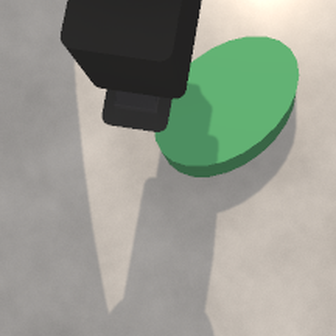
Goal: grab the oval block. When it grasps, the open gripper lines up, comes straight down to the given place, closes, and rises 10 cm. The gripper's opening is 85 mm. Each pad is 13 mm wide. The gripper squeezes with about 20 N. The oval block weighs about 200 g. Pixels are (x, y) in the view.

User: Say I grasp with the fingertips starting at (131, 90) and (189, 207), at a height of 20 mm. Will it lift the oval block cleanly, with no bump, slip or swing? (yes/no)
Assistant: no
